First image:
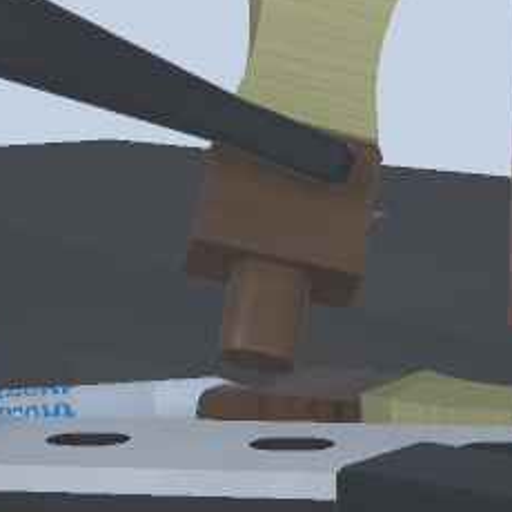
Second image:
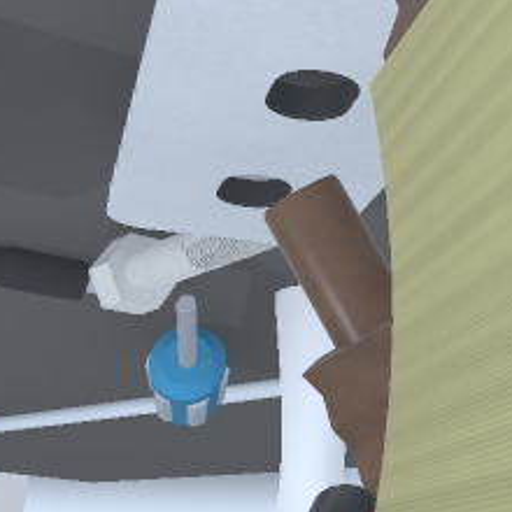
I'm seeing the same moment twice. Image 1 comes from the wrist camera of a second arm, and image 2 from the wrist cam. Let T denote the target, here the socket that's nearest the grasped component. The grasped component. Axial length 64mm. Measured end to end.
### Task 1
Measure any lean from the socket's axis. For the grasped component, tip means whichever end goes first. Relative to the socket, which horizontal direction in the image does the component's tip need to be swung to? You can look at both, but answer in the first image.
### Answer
Right
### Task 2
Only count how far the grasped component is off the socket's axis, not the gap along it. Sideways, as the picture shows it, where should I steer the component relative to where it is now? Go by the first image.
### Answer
Further right
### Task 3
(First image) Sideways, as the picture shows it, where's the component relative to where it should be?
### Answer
Too far left
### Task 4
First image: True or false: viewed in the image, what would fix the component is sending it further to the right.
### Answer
True
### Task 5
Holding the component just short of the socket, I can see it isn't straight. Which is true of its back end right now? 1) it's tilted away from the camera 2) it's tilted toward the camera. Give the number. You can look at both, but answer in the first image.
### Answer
1
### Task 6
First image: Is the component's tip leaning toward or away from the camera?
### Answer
It's leaning toward the camera.
